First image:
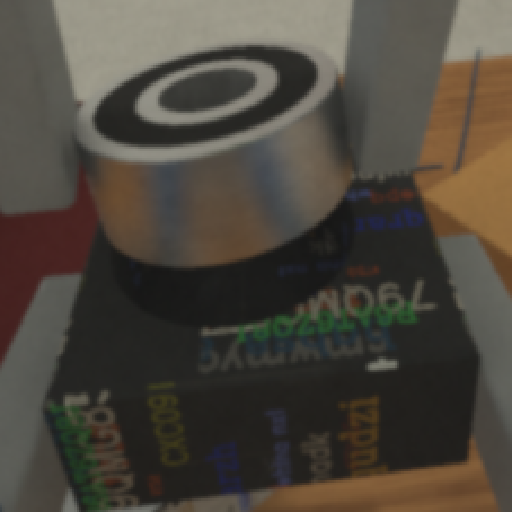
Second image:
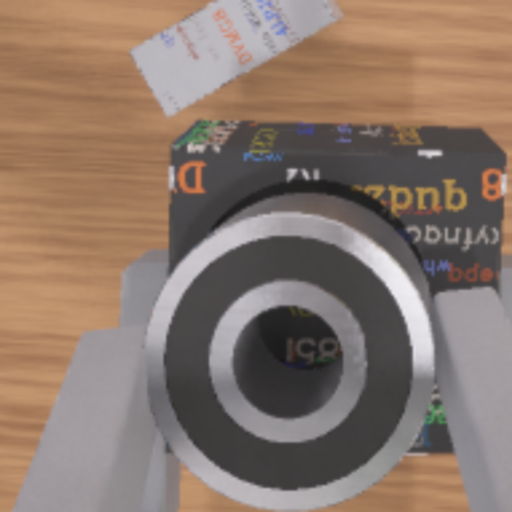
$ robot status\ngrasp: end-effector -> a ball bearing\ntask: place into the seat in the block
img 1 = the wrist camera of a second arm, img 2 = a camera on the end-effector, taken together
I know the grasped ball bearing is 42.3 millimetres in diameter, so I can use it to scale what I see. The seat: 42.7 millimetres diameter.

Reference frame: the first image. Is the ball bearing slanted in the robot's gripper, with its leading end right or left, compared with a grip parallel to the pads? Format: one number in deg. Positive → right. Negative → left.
+9
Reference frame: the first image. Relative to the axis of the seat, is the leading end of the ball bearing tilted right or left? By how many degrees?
6° right
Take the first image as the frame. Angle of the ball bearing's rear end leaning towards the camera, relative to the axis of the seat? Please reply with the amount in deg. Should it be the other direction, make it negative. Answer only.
-6
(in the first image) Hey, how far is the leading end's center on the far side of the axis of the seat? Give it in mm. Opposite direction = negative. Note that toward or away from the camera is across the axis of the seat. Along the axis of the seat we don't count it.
0.0
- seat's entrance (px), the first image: (234, 227)
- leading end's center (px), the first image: (229, 180)
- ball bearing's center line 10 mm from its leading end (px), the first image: (217, 129)
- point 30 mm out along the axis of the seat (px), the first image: (217, 80)
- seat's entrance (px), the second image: (308, 295)
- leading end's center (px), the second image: (306, 321)
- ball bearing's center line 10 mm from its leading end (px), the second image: (296, 343)
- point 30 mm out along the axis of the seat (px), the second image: (299, 382)
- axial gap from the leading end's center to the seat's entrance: 10.4 mm
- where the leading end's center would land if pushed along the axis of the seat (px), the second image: (309, 295)
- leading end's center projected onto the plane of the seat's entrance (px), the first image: (235, 227)
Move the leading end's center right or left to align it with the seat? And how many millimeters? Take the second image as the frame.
0.1 mm left
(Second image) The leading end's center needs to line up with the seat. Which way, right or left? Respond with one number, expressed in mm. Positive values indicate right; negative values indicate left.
-0.1
